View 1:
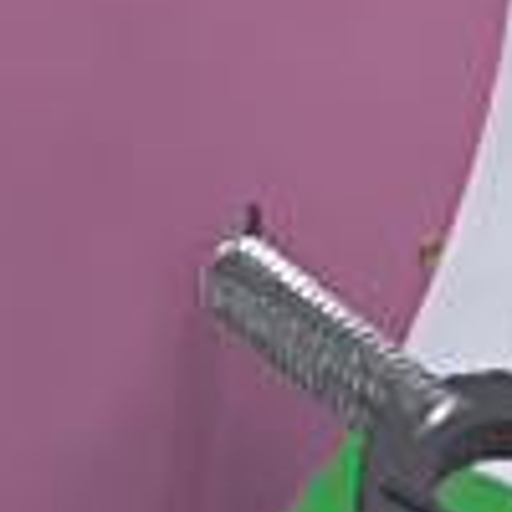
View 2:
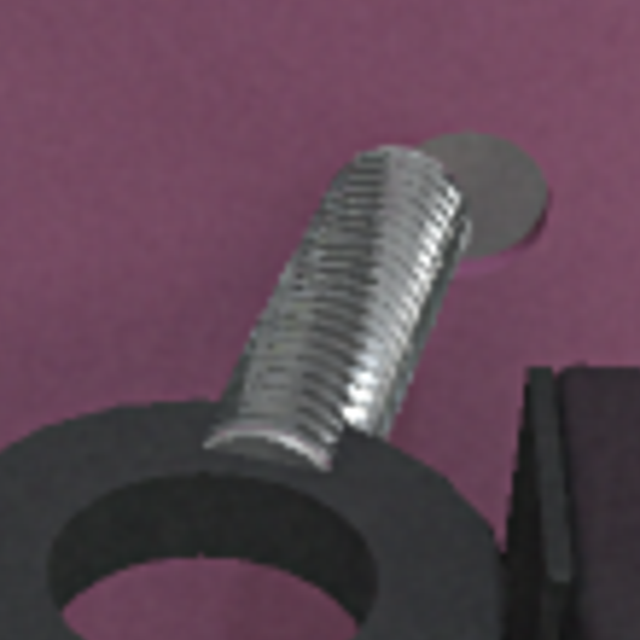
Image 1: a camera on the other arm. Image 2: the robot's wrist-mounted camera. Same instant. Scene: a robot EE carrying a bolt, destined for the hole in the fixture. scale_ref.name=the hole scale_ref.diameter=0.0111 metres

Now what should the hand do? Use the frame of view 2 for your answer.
Swing the bolt's tail end 14° right and 2° farther from the camera, pivoting on its leading end. Shift the bolt 4.2 mm right and 1.4 mm farther from the camera. Then guide it straight in.
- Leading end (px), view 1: (228, 270)
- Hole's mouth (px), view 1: (234, 248)
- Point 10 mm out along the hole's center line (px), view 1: (308, 284)
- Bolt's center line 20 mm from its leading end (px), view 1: (352, 370)
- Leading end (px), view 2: (400, 209)
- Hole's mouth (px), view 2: (465, 205)
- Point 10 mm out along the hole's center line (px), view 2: (470, 289)
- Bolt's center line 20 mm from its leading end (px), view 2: (322, 376)
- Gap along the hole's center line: 2.2 mm
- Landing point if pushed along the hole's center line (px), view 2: (400, 191)
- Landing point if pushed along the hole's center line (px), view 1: (212, 262)

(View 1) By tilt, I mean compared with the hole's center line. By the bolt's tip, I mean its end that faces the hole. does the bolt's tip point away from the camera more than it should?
yes

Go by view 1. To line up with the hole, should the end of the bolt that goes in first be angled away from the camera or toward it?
toward
